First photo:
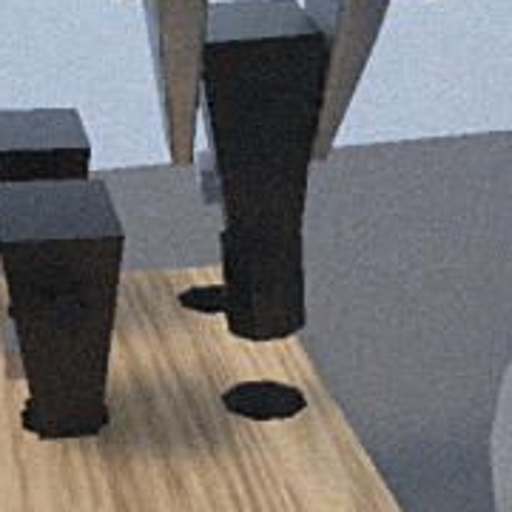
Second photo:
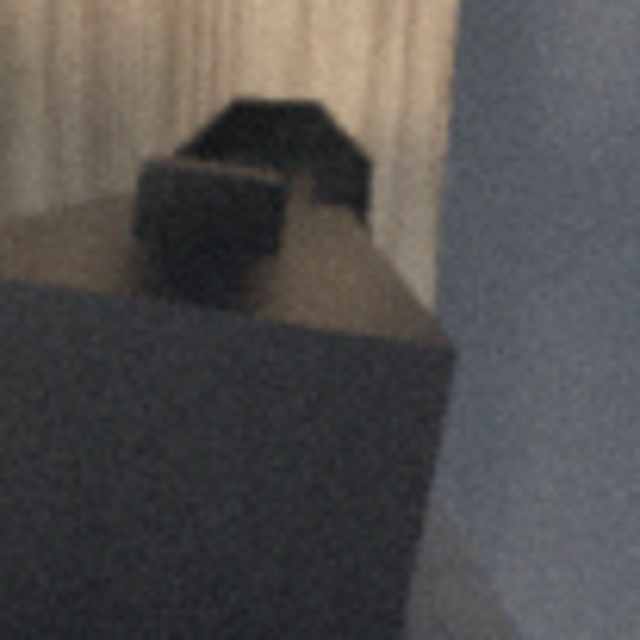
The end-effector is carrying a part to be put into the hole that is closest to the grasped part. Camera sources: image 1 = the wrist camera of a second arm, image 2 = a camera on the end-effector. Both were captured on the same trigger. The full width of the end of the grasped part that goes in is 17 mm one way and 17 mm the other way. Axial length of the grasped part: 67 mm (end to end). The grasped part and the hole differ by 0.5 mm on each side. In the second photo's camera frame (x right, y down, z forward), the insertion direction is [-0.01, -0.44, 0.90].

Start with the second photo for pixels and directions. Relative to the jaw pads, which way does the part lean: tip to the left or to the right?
Right

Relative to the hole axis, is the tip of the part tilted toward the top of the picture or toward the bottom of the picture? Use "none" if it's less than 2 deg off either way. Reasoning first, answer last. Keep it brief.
Tip at [266, 250]
50 mm back along its center line: [171, 514]
If it were straight, that would be at [252, 520]
The difference has a component of 5.2 px toward the top of the picture
At about 16.77 px/mm, that's 5.2 / 16.77 = 0.3 mm
Its tail end leans asin(0.3 / 50) = 0° that way
So: none

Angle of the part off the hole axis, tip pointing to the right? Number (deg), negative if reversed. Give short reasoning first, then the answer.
Tip at [266, 250]
50 mm back along its center line: [171, 514]
If it were straight, that would be at [252, 520]
The difference has a component of 81.1 px to the left
At about 18.73 px/mm, that's 81.1 / 18.73 = 4.3 mm
Its tail end leans asin(4.3 / 50) = 5° that way, so its tip points to the right
So: 5

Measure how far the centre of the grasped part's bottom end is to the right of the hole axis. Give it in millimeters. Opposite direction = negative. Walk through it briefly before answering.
Tip at [266, 250], hole at [272, 196]
Gap along the axis ≈ 18.9 mm
Pushed straight in, it lands at [269, 194]
Its miss has a component of 2.1 px to the left
Scale that way ≈ 10.48 px/mm
Offset = 2.1 / 10.48 = 0.2 mm
So: -0.2
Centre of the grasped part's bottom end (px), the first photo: [265, 324]
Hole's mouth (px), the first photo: [263, 399]
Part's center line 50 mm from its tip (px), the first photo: [252, 102]
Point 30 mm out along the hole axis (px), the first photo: [268, 278]
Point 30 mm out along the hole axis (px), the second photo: [267, 294]
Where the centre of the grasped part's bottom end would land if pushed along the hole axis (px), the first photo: [262, 399]

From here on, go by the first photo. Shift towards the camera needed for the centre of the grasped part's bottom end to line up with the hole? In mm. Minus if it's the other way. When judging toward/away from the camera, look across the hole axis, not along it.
0.1
